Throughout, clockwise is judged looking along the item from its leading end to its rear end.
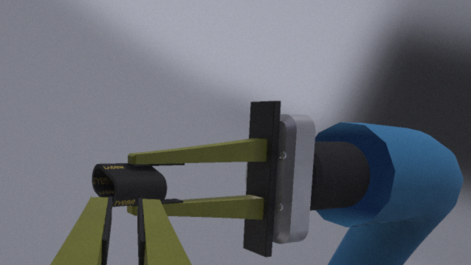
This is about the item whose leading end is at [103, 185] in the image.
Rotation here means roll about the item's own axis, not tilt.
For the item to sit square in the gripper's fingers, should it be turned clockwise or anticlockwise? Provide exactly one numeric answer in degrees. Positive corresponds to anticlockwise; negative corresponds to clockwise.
19
